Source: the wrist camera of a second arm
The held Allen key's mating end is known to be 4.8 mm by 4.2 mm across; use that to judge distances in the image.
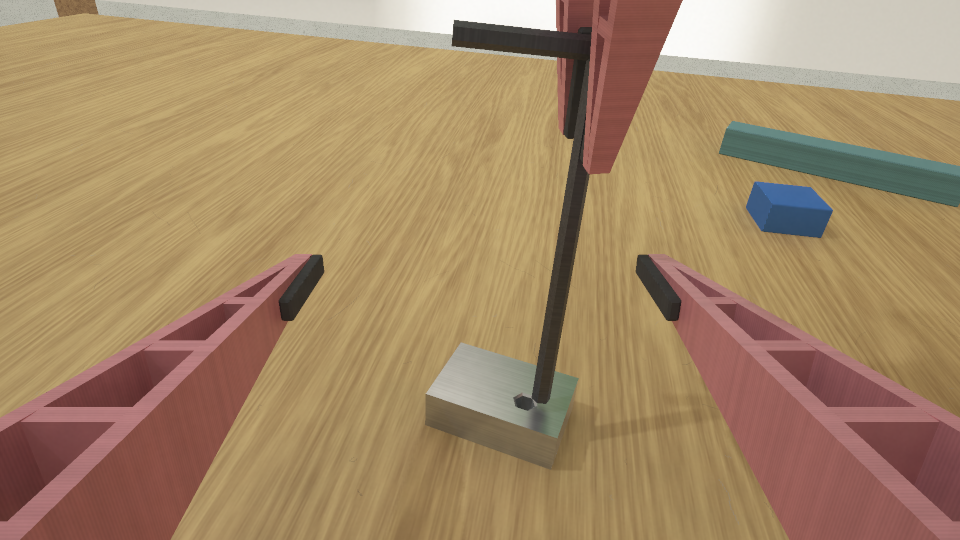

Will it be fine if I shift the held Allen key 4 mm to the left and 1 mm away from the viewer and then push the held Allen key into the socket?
No. Tilt the held Allen key's top 9° toward the viewer, pivoting on its lower end. Twist it 23° clockwise, as seen from its top. Then make that move, and push it straight in.
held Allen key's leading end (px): [540, 399]
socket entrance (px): [525, 401]
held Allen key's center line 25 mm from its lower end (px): [555, 313]
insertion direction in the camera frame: [-0.06, 0.85, 0.52]
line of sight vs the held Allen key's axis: 55°
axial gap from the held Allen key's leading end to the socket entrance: 2 mm
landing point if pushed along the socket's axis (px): [539, 406]
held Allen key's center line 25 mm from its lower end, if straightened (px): [553, 321]
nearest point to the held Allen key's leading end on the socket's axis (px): [526, 394]
